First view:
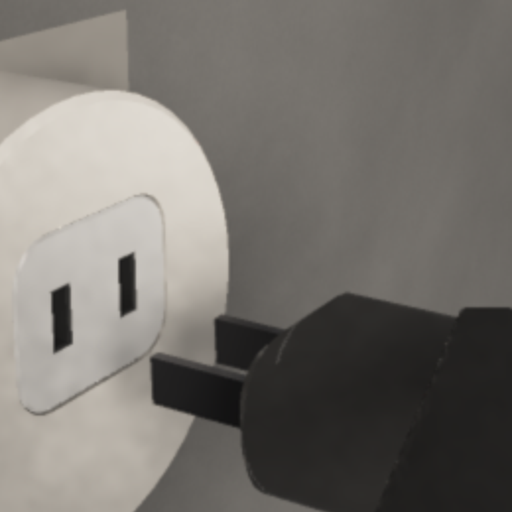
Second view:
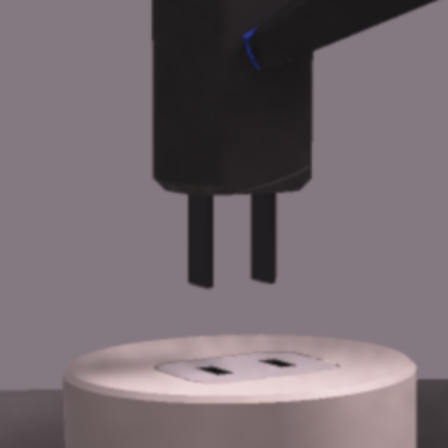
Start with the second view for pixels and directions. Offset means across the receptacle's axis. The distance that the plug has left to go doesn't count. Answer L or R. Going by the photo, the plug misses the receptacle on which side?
L
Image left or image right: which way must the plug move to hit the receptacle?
Image right
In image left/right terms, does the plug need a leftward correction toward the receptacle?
No
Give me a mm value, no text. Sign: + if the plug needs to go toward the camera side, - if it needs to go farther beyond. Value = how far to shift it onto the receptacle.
4.0
